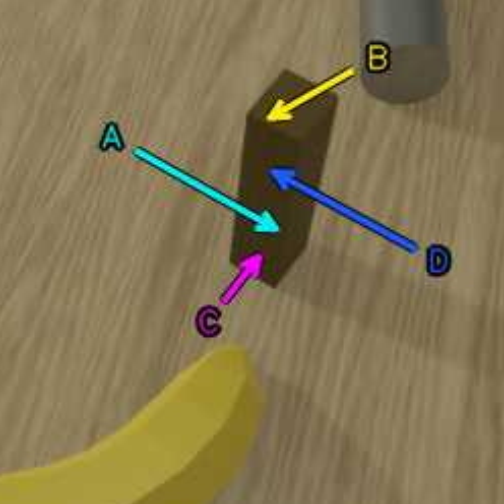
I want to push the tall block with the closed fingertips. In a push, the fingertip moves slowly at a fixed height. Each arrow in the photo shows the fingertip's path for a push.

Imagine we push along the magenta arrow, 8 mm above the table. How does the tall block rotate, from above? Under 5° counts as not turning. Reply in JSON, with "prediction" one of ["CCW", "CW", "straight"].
{"prediction": "straight"}

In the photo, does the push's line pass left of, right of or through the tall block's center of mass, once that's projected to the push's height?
Through it

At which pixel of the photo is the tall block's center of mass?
[279, 186]

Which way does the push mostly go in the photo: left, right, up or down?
up
